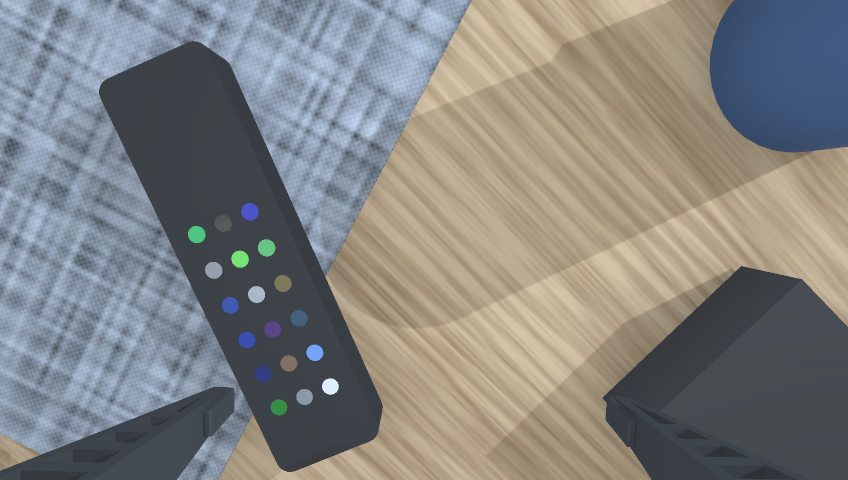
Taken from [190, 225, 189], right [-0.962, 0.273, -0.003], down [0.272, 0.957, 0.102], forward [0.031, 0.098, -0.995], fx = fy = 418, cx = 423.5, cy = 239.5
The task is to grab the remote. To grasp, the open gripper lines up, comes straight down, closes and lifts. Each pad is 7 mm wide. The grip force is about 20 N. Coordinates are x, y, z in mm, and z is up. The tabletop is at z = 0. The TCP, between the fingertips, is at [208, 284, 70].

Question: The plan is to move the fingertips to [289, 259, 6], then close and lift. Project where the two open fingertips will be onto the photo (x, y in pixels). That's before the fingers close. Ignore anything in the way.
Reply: [111, 325] and [356, 331]

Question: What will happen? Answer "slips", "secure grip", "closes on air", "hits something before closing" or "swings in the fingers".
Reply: secure grip

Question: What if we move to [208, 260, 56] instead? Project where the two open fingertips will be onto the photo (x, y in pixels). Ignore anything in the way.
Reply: [230, 310] and [570, 318]
